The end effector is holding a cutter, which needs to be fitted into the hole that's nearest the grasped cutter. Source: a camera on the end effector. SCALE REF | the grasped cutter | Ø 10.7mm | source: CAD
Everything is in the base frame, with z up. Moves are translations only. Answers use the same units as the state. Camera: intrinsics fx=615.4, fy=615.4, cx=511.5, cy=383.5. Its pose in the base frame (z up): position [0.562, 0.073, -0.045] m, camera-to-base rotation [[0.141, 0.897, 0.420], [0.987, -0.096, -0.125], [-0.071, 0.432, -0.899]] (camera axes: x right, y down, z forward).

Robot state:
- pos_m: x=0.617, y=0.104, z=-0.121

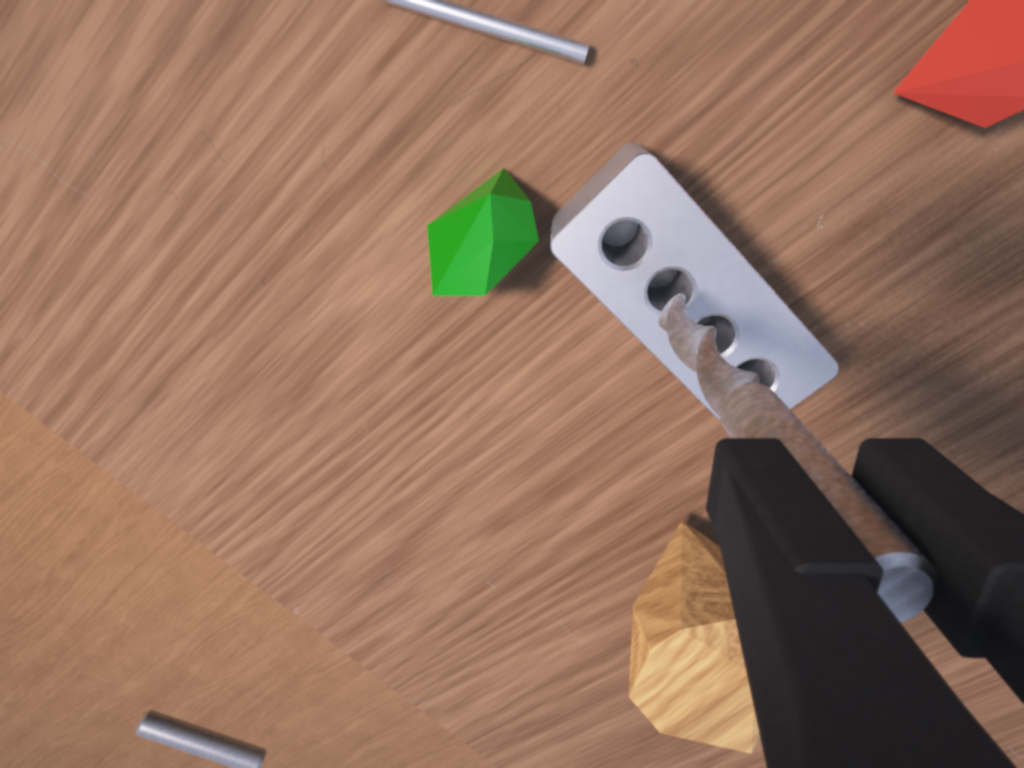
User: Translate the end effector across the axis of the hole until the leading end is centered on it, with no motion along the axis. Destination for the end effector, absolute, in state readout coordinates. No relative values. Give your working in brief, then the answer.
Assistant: Now at x=0.617, y=0.104, z=-0.121
Move by x=0.000, y=0.002, z=0.000
x: 0.617 + 0.000 = 0.617
y: 0.104 + 0.002 = 0.106
z: -0.121 + 0.000 = -0.121
Answer: x=0.617, y=0.106, z=-0.121
